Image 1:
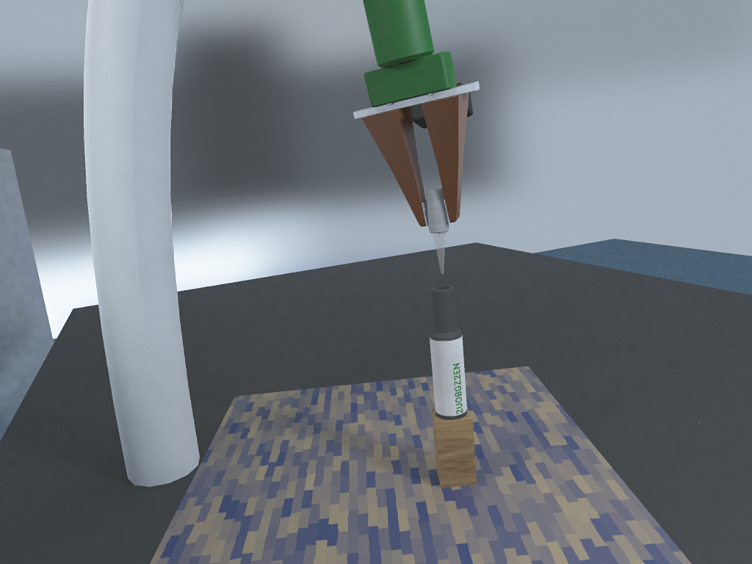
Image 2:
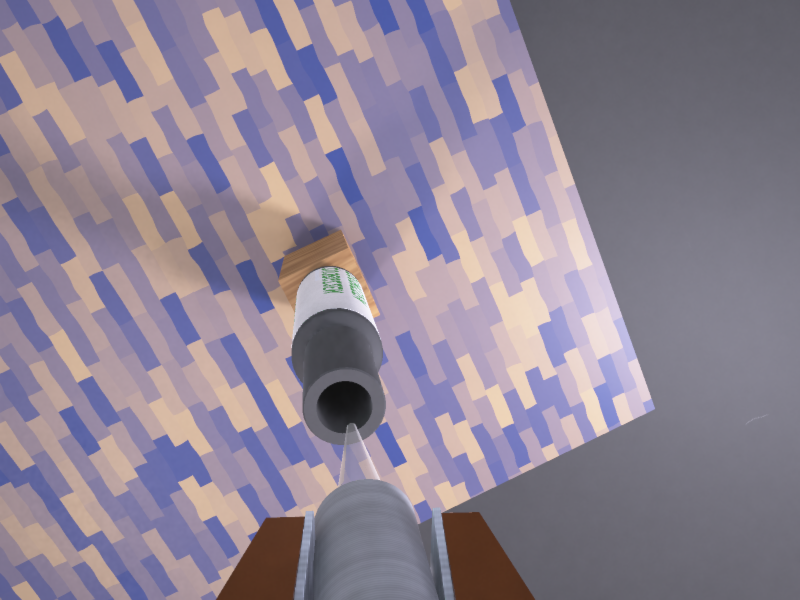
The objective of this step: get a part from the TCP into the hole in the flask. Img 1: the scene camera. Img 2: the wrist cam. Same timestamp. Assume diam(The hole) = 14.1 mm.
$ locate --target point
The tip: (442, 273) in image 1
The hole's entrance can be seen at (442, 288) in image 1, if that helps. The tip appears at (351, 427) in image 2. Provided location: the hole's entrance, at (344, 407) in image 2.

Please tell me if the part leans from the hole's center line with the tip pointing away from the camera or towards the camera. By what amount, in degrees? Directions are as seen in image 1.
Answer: 0°
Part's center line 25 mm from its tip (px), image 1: (440, 245)
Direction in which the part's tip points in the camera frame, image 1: [0.10, 0.97, 0.22]
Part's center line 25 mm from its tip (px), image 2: (359, 484)
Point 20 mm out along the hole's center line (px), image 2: (349, 443)
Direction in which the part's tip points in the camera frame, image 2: [-0.14, -0.24, 0.96]
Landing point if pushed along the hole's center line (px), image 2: (348, 405)
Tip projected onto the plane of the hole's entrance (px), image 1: (443, 287)
